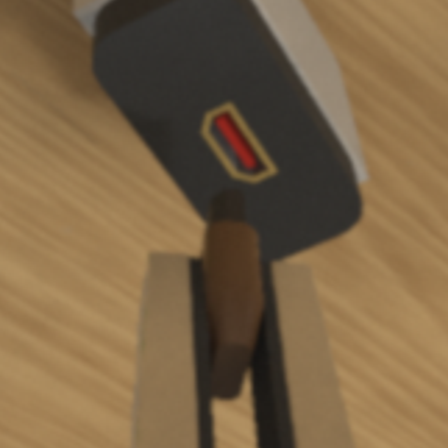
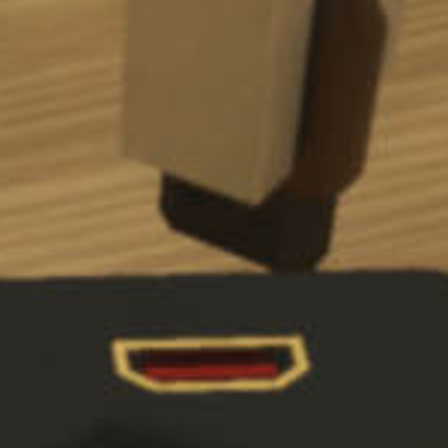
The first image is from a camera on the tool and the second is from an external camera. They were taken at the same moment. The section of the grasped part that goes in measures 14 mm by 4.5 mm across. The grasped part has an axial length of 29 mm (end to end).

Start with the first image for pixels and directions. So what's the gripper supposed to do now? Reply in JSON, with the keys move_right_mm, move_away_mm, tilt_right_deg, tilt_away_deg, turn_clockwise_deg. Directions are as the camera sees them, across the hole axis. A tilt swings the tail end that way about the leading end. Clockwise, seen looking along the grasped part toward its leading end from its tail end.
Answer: {"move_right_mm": 3.6, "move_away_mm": -1.5, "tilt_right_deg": 1, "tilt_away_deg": 0, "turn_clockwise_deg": -37}

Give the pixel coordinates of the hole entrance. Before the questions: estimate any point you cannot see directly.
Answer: (236, 146)

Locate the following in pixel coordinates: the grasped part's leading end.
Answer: (220, 223)

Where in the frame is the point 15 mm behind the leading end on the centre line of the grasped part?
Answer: (225, 296)

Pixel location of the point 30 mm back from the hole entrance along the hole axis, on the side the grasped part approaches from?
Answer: (252, 279)

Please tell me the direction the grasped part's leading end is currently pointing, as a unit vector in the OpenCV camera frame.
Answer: [0.02, -0.61, 0.79]

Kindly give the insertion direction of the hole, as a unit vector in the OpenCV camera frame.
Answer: [0.00, -0.60, 0.80]

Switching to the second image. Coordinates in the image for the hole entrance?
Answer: (211, 364)

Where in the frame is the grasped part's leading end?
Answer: (236, 239)

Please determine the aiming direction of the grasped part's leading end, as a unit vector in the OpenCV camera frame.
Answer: [0.01, 0.72, 0.69]

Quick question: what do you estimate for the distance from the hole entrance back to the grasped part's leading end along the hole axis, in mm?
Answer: 16.3

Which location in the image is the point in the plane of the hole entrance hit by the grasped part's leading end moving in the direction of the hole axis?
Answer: (217, 394)

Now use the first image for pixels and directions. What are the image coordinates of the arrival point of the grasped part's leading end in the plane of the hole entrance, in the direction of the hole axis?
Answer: (214, 155)

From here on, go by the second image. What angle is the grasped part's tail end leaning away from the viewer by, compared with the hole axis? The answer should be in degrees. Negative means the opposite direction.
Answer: -2

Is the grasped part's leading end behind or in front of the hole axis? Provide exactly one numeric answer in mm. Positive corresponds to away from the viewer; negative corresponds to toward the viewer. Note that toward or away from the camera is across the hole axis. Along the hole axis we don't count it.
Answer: -3.8

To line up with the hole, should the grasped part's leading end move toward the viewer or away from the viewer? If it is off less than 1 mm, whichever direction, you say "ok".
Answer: away

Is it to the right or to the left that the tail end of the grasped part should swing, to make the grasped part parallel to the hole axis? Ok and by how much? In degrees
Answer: 0 deg
